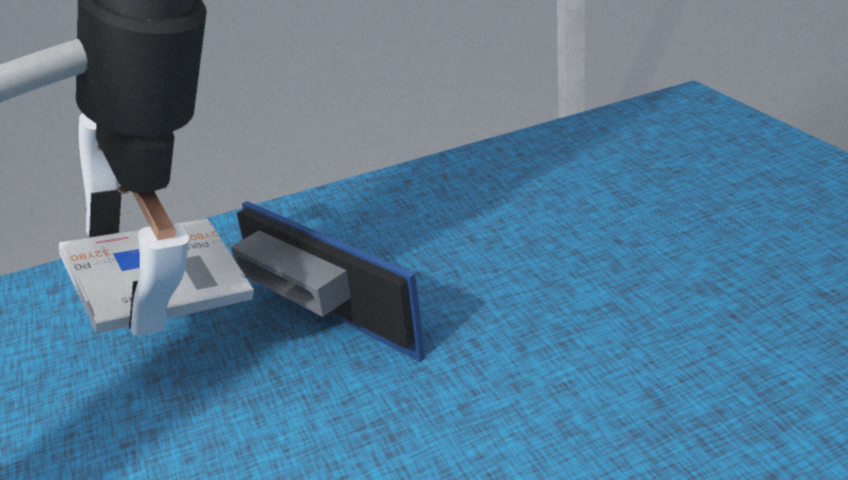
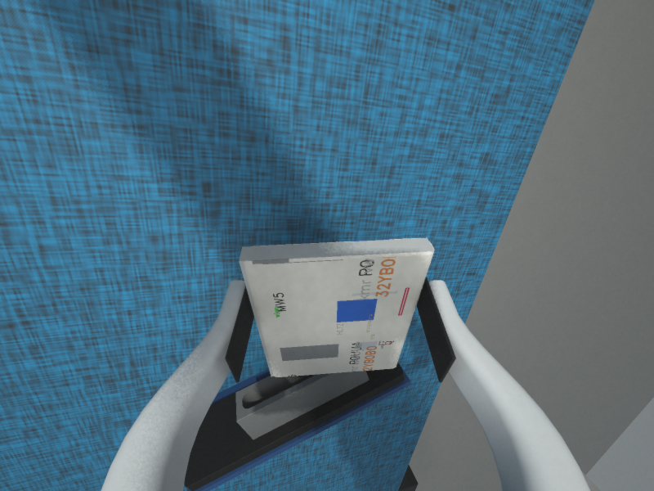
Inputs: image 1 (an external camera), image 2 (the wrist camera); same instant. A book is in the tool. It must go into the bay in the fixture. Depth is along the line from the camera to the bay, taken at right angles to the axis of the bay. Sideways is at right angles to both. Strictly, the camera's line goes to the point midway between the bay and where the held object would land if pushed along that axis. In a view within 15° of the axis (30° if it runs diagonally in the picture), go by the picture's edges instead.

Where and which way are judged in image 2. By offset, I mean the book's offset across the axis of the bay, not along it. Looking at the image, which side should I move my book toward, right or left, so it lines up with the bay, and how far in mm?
Left, 21 mm

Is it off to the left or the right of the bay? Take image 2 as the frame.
right

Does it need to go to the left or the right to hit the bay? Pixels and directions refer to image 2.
left

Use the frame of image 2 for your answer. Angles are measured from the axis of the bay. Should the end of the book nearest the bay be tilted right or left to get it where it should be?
right

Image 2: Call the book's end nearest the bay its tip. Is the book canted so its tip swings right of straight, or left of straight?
Left

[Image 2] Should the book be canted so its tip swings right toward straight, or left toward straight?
Right

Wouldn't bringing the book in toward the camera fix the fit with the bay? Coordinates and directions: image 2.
No

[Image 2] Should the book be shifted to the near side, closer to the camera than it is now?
No

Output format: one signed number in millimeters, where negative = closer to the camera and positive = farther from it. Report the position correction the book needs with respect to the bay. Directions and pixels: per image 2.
18

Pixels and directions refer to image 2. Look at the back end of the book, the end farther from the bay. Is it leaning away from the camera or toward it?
Toward it

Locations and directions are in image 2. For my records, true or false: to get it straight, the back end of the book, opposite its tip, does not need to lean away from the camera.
False

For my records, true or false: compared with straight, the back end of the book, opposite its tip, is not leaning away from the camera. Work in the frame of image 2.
True

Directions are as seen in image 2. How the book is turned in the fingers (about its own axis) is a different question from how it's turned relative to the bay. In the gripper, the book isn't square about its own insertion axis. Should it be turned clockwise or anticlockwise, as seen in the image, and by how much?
clockwise, 4°

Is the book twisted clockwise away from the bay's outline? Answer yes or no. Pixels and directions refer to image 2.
Yes
